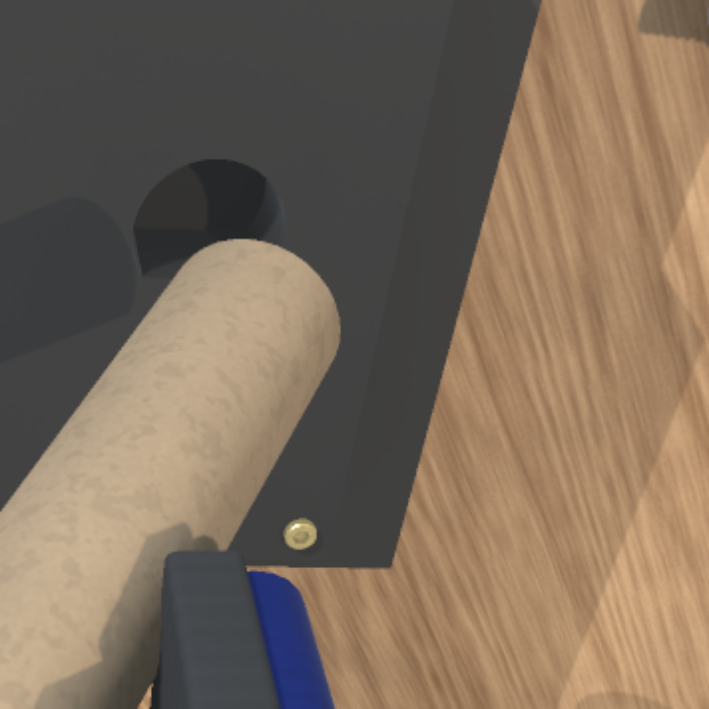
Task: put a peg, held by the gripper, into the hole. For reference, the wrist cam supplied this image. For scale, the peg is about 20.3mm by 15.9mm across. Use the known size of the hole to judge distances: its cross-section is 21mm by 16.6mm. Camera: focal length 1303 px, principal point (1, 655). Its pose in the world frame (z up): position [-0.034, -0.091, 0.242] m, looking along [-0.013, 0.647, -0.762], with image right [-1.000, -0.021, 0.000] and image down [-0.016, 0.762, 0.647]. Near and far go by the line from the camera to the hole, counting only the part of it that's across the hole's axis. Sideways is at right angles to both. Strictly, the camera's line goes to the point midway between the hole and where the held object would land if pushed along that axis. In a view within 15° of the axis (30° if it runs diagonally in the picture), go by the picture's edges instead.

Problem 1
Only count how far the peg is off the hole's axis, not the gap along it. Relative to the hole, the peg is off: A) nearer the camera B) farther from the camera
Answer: A
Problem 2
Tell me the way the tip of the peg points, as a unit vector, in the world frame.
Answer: [-0.45, -0.15, -0.88]
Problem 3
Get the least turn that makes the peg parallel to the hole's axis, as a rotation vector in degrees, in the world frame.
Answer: [9, -27, 0]
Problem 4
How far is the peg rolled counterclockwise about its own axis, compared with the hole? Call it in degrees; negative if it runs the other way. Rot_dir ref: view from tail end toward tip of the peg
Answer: 1
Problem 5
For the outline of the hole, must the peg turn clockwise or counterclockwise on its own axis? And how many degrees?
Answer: 1 degree clockwise
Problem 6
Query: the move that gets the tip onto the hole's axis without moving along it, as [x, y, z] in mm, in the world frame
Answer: [0.2, 4.5, 0.0]
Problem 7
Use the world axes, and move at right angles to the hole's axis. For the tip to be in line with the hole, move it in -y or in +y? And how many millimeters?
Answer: 4.5 mm +y
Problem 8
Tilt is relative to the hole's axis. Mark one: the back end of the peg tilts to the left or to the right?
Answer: left
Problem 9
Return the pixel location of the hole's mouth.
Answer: (208, 236)
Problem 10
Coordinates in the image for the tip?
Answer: (252, 321)
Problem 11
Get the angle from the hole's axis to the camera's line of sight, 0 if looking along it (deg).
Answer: 24
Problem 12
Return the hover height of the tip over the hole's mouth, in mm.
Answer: 35.0
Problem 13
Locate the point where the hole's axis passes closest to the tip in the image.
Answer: (245, 357)
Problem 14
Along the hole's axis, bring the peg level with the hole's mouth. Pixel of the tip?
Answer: (214, 203)
